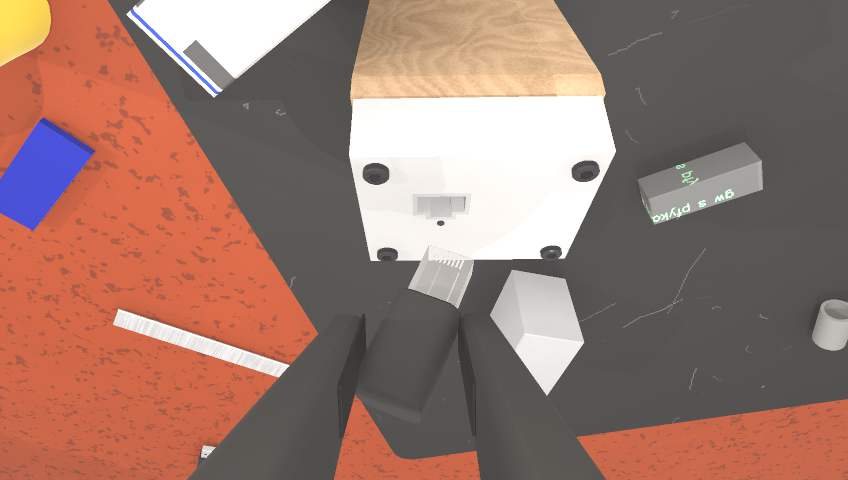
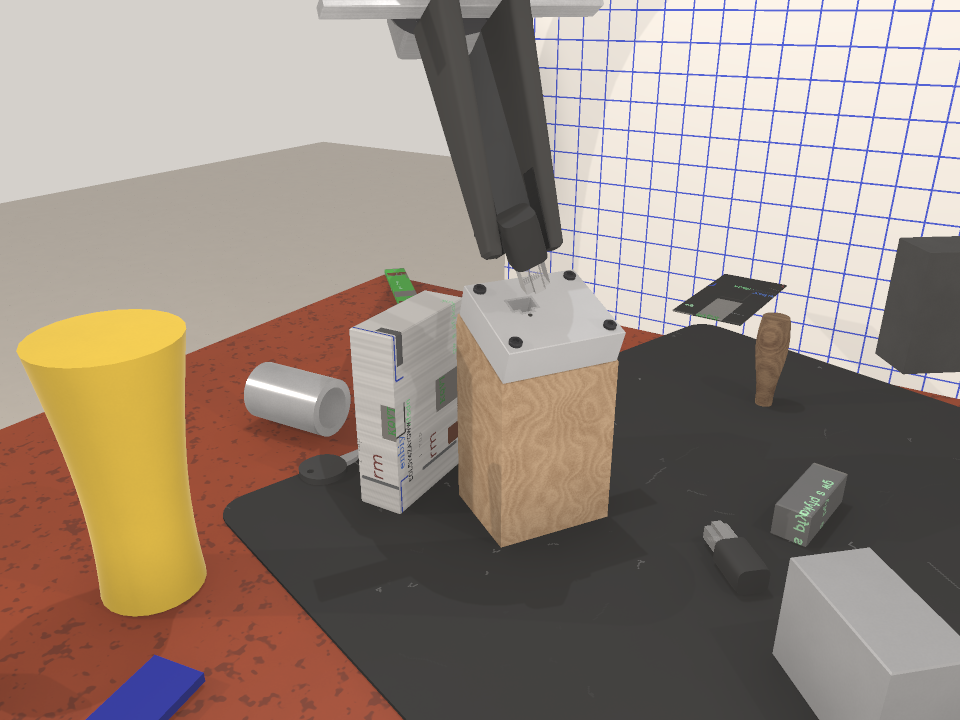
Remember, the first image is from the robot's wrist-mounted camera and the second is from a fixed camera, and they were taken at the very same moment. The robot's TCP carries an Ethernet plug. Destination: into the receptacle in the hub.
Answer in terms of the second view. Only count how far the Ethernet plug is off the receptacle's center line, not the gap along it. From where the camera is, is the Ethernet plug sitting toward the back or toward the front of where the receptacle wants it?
front
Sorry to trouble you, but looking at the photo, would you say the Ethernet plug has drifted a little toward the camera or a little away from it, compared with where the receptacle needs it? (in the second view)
toward
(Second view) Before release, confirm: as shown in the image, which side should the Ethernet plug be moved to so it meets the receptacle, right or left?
Left
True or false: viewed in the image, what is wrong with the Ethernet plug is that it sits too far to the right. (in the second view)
True
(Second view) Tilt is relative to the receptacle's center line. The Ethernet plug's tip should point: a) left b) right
a
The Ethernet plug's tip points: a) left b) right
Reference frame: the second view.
b
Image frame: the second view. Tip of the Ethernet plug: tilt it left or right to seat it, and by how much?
Left by 22.1°
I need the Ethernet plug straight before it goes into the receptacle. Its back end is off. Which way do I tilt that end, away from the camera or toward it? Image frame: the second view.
Away from the camera.
